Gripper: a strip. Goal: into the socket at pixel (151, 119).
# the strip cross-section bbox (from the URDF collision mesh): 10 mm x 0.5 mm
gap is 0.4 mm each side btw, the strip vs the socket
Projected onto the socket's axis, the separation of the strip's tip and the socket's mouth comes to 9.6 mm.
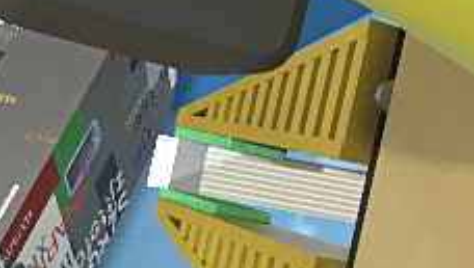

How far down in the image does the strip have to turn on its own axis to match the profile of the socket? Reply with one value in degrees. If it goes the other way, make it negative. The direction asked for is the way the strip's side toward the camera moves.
-31

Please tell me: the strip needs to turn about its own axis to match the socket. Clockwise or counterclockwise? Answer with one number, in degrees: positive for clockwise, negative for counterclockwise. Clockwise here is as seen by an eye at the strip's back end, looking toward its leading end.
31

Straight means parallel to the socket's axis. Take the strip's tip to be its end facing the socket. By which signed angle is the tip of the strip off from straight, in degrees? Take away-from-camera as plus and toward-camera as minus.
-3°

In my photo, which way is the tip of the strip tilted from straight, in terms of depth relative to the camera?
Toward the camera

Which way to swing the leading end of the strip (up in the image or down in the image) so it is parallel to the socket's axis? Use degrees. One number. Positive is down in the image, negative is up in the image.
-1

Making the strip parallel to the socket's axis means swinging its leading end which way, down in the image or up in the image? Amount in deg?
1° up

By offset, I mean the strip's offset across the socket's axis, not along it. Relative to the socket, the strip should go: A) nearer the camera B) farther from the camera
B

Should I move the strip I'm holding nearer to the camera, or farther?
I should move it farther.

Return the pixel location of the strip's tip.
(153, 160)

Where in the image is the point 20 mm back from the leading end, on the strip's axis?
(254, 178)

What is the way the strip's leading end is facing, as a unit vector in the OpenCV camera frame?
[-0.98, -0.17, 0.05]

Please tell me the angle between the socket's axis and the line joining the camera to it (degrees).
71

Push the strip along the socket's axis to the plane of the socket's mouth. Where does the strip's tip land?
(106, 150)
